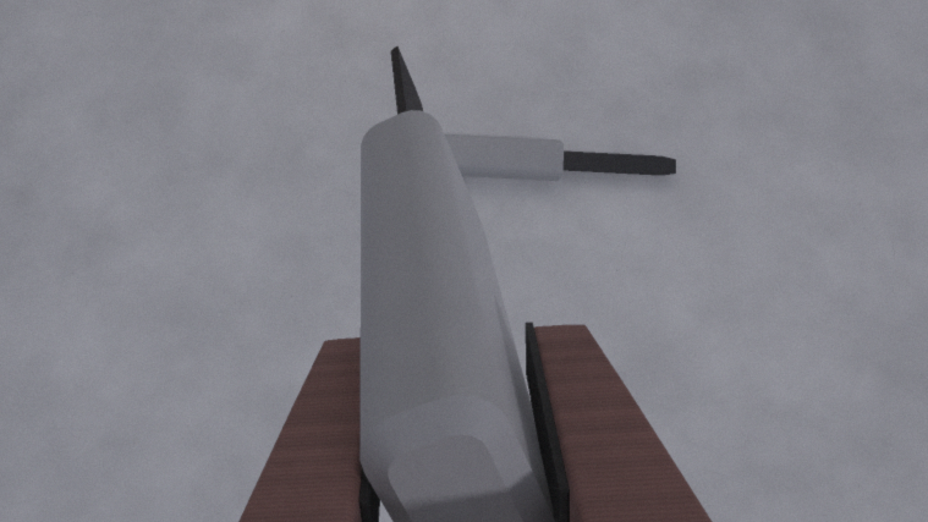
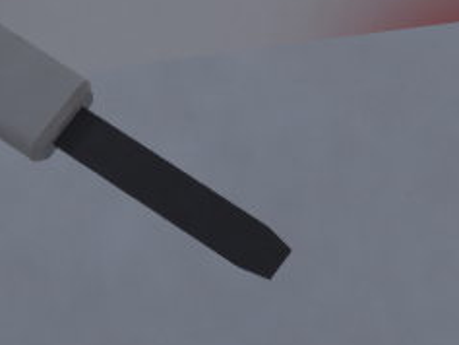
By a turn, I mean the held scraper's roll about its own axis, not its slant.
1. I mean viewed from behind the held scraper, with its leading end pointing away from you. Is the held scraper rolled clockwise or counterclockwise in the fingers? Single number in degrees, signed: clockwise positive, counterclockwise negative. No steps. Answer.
-19

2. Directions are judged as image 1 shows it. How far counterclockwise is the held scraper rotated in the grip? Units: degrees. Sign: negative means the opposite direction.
19
